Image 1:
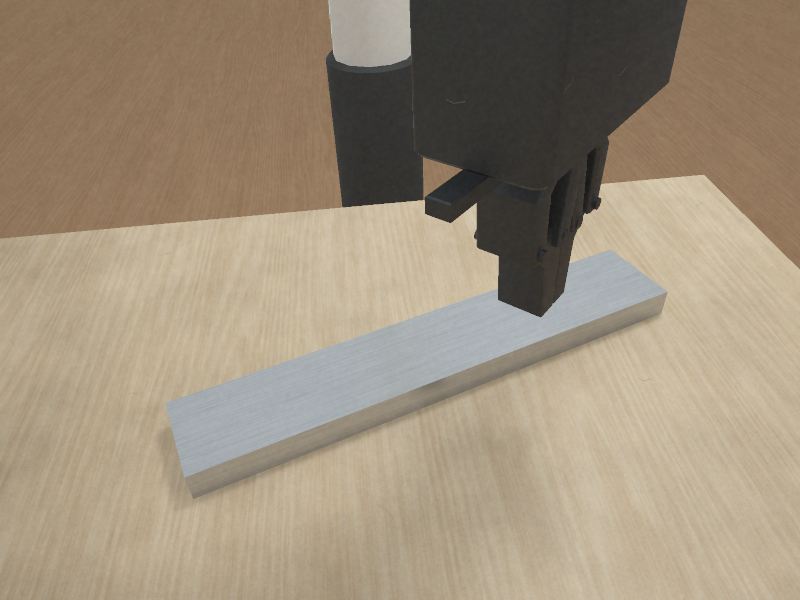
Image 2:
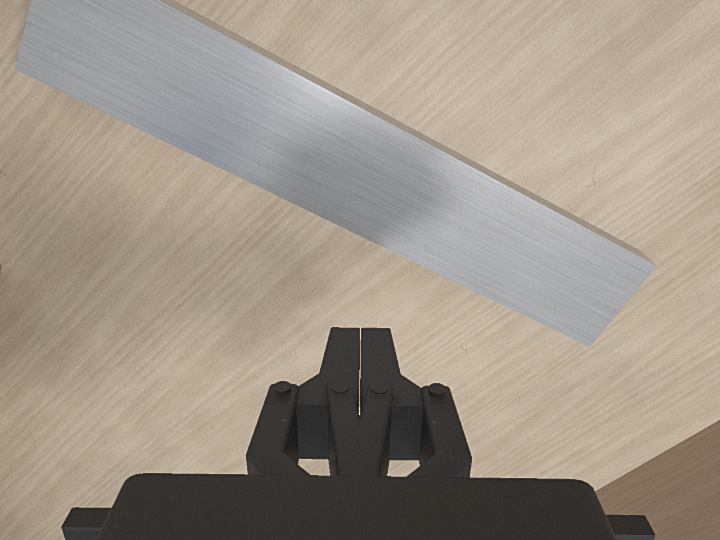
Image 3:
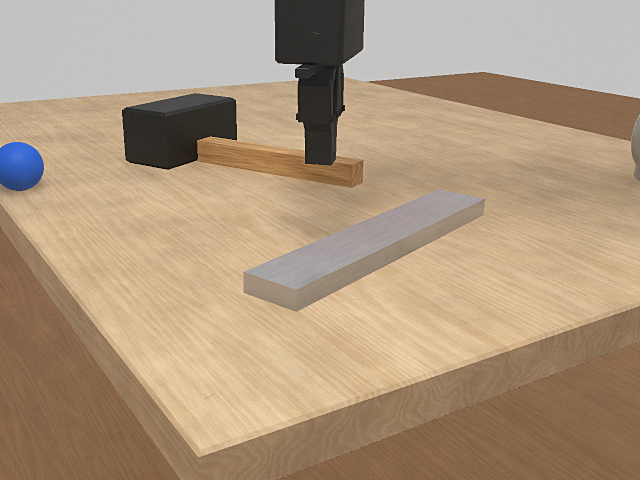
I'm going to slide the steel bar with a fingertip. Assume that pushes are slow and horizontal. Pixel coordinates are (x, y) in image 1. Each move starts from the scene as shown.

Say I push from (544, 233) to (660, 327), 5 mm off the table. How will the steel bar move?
It slides, and turns clockwise by about 25° (seen from above).

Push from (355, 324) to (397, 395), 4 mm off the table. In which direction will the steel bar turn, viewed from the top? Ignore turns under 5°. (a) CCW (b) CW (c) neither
a

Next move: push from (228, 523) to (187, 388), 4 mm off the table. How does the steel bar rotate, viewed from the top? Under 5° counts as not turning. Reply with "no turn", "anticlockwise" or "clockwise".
clockwise

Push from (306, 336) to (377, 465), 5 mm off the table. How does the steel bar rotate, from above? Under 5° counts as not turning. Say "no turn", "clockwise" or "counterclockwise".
counterclockwise

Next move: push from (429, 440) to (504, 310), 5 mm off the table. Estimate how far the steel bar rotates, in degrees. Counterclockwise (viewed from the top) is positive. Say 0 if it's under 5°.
16

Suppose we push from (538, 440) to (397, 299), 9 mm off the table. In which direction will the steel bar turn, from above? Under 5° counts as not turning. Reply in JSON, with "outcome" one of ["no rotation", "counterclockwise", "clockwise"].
{"outcome": "counterclockwise"}

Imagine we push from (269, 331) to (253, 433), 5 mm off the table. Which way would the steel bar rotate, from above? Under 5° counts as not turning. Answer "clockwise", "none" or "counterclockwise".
counterclockwise

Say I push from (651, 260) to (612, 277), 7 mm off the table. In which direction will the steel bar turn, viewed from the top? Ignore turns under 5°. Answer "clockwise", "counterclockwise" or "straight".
straight

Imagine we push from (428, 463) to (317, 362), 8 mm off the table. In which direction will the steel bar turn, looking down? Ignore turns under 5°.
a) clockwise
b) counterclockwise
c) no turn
a

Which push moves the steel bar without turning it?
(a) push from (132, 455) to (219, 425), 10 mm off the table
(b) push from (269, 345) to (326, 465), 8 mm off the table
(a)
